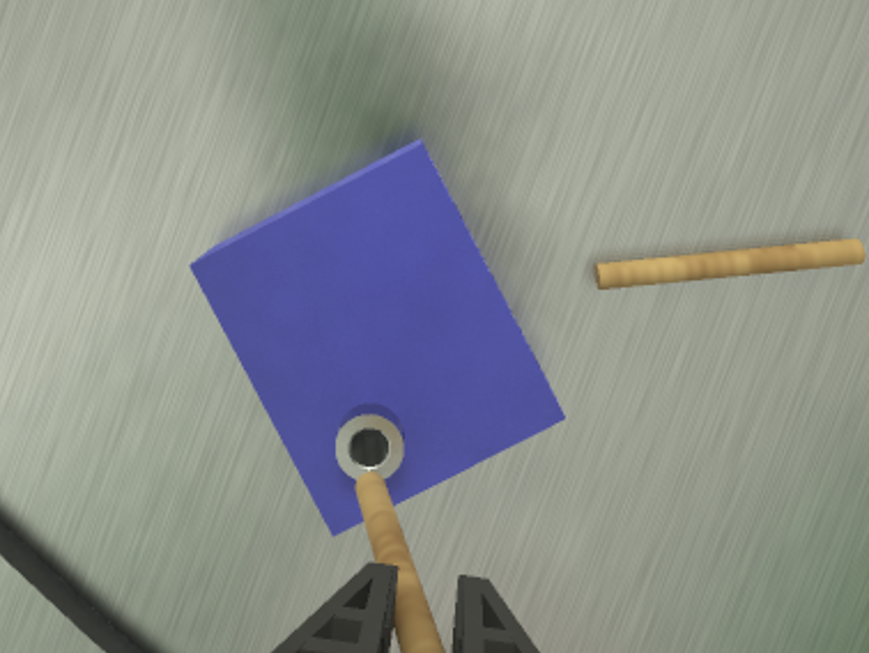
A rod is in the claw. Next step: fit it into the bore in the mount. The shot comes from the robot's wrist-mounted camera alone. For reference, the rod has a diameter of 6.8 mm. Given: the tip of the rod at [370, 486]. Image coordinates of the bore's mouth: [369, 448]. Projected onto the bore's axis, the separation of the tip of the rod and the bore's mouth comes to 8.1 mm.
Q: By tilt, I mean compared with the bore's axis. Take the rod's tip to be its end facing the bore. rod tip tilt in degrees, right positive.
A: -11
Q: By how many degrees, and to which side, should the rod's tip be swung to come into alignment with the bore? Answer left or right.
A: 11 degrees, right
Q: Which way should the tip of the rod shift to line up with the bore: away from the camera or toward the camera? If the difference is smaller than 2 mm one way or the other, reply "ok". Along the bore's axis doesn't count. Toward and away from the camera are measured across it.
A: Toward
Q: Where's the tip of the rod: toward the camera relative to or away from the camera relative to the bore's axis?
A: Away
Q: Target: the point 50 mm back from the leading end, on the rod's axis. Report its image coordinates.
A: [415, 630]
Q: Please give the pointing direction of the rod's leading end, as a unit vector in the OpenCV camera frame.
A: [-0.18, -0.05, 0.98]
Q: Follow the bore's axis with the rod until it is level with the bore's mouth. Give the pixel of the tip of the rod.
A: [371, 470]
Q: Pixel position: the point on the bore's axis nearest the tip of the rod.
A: [367, 463]
